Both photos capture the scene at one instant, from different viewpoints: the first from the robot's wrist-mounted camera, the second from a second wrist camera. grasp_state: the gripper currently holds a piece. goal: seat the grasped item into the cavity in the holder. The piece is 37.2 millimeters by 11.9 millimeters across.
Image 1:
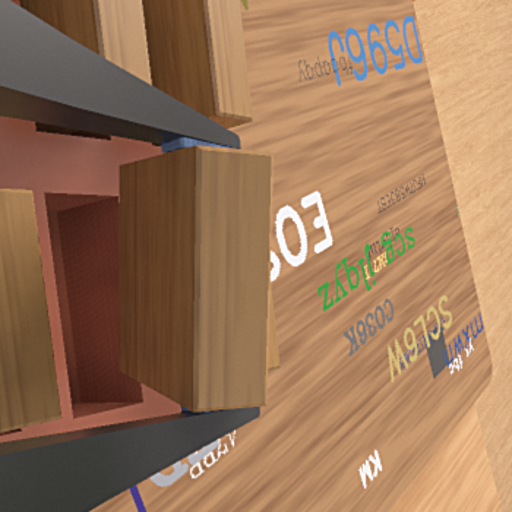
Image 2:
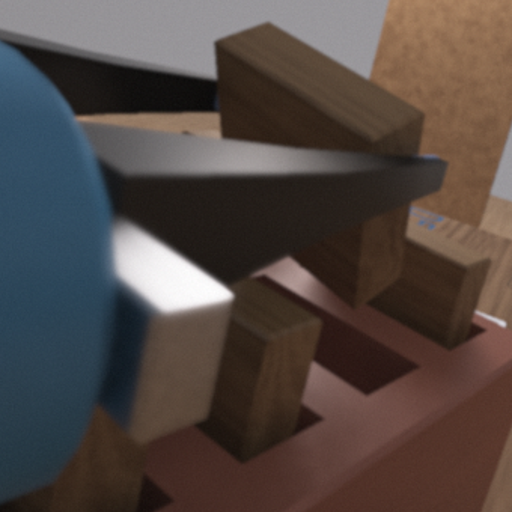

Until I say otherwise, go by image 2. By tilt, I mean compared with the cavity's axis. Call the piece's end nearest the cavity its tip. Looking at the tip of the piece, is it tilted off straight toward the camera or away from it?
Away
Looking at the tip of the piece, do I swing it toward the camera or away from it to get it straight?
Toward
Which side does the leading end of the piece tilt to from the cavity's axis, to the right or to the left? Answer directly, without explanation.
Right
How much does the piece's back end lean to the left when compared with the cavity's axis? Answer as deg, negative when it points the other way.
8
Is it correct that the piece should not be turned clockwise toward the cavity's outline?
Yes
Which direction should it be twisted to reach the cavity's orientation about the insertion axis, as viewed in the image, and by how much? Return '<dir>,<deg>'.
counterclockwise,3
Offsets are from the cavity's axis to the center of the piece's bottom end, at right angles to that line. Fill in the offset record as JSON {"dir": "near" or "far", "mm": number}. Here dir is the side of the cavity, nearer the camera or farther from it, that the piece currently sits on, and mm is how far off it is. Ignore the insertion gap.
{"dir": "far", "mm": 2.9}
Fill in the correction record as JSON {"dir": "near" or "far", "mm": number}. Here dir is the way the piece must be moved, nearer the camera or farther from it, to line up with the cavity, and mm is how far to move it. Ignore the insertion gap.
{"dir": "near", "mm": 2.9}
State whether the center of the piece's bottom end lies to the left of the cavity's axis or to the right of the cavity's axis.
Left
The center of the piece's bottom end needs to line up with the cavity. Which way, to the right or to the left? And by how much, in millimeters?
Right, 3.9 mm
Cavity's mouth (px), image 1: (96, 303)
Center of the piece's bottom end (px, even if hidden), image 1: (149, 270)
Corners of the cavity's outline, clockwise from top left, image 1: (44, 192), (118, 195), (143, 402), (73, 419)
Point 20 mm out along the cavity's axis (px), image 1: (166, 294)
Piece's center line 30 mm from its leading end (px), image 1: (212, 278)
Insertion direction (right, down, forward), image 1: [-0.79, 0.05, 0.61]
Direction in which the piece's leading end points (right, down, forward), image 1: [-0.47, -0.13, 0.87]
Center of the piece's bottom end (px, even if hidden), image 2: (309, 242)
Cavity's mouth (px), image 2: (308, 327)
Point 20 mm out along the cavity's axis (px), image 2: (332, 234)
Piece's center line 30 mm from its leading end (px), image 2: (313, 114)
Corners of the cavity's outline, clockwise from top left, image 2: (201, 289), (264, 274), (421, 366), (366, 396)
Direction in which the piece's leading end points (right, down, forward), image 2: [-0.09, 0.76, 0.65]
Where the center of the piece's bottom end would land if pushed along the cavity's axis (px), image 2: (291, 316)
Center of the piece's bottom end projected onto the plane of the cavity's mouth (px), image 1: (93, 278)
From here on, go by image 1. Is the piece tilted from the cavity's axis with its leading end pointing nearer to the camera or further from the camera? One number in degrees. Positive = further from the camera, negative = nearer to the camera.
25
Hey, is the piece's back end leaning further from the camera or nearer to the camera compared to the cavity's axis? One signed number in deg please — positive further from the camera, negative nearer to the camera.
-25
